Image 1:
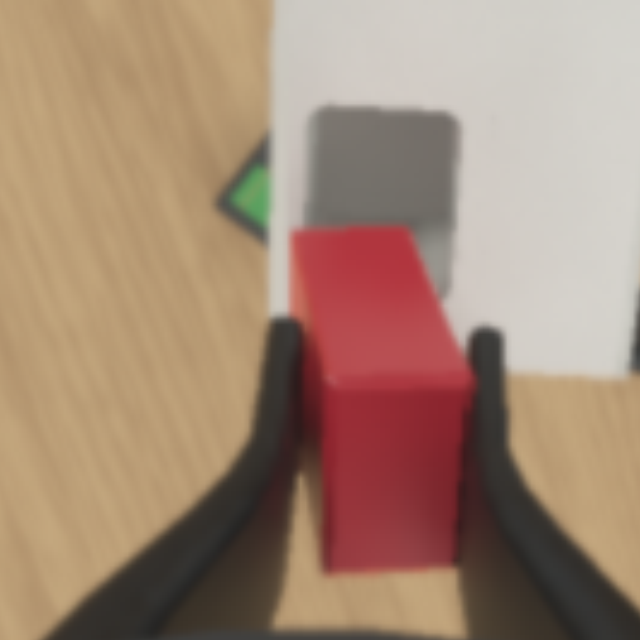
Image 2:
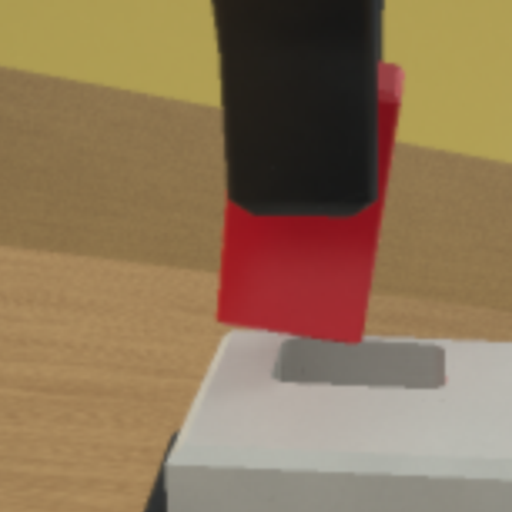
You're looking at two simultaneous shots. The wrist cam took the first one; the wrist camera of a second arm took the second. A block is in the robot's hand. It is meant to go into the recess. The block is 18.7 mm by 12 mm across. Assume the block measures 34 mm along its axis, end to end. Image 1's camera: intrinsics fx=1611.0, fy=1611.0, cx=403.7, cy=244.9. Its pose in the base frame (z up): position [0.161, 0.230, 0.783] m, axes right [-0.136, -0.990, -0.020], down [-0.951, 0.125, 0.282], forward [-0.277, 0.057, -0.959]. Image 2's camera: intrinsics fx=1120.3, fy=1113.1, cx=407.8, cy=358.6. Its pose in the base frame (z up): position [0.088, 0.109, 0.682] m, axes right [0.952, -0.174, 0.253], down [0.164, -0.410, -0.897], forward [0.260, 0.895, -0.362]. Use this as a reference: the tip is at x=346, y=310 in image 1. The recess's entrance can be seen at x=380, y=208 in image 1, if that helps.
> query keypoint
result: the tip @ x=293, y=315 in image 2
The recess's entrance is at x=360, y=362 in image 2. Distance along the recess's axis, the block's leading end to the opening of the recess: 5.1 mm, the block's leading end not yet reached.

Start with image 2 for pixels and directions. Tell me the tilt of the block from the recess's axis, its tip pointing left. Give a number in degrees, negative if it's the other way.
+6

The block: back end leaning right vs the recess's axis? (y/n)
Yes

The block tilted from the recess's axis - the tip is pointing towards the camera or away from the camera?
Away

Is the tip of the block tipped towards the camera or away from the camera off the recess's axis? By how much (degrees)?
Away, 10 degrees

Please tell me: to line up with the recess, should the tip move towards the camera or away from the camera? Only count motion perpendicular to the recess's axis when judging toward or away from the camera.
Towards

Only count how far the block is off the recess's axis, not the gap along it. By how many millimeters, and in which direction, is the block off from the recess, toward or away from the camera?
3.6 mm away from the camera

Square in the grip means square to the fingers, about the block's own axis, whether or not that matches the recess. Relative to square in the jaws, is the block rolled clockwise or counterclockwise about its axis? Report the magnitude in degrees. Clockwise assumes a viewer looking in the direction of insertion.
Counterclockwise, 1 degree

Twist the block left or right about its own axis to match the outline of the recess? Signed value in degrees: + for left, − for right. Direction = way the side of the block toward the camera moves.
0

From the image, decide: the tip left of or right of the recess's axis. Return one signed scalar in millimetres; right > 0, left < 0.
-8.9

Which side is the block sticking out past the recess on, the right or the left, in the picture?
left

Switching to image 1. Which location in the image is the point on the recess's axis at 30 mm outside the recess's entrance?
x=369, y=371

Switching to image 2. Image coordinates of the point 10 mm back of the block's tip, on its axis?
x=301, y=248

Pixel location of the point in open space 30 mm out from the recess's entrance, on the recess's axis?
x=368, y=133

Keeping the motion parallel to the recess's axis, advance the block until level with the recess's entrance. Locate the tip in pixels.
x=293, y=350

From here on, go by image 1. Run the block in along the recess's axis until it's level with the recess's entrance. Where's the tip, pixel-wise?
x=348, y=285

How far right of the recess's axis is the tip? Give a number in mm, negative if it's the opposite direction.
-2.6

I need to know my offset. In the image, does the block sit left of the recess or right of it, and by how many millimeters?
Left of it, 2.6 mm

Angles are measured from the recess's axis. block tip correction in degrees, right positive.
9
